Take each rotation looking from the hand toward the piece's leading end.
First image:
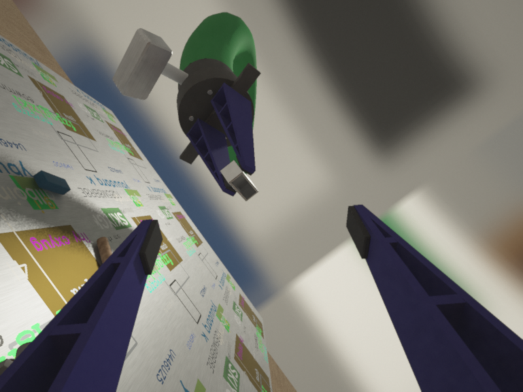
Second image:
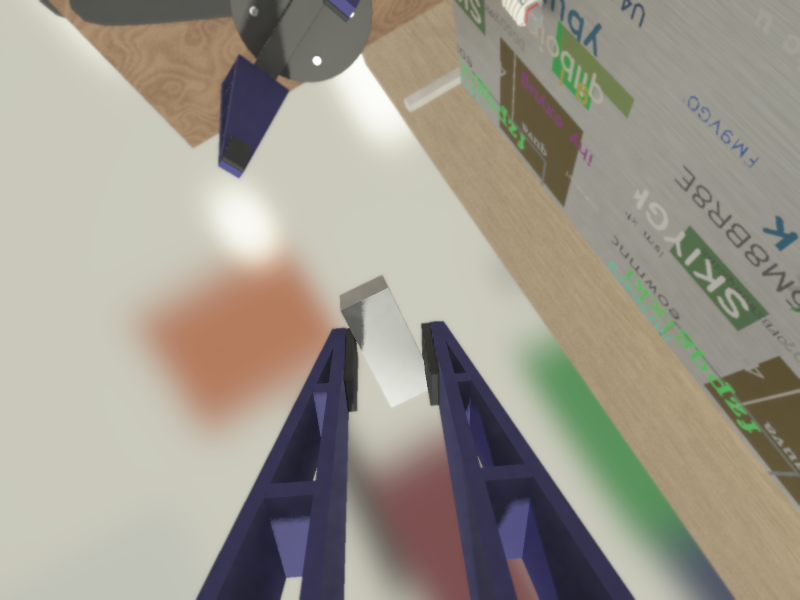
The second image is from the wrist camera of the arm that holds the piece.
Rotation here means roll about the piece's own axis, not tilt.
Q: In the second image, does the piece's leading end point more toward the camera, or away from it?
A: Away
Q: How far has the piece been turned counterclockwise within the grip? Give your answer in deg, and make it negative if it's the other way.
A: 21
